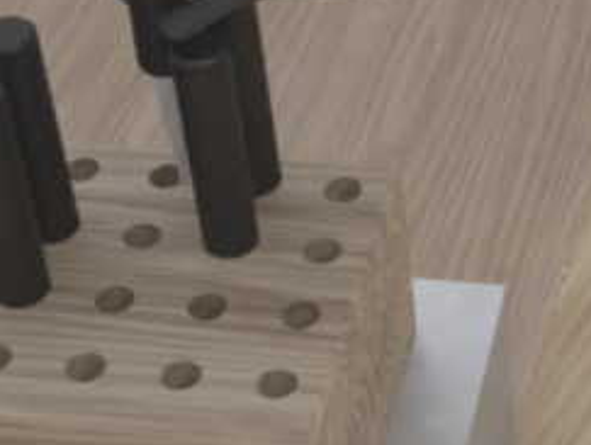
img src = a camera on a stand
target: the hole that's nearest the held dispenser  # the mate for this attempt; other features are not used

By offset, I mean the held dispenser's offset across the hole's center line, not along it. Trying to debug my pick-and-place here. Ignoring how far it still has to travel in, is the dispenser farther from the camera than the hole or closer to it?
Closer

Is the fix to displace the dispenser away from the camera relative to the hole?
Yes

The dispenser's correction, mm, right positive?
-3.9 mm

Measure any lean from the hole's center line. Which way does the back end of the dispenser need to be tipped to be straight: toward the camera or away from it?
The back end needs to be tipped away from the camera.
